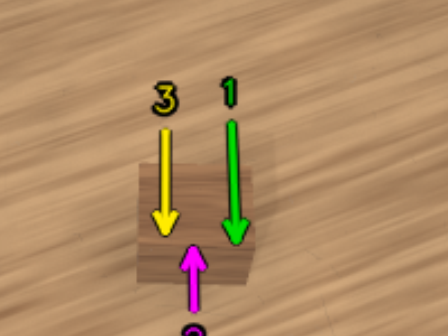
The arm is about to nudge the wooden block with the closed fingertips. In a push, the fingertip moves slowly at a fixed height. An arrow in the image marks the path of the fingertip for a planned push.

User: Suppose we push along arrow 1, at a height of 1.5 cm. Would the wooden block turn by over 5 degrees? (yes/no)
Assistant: yes

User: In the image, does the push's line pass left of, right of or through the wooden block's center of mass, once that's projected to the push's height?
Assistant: Right of it

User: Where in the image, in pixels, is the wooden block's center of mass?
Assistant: (193, 224)

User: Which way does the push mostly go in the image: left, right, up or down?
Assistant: down

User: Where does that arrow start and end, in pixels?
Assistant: From (231, 123) to (236, 240)
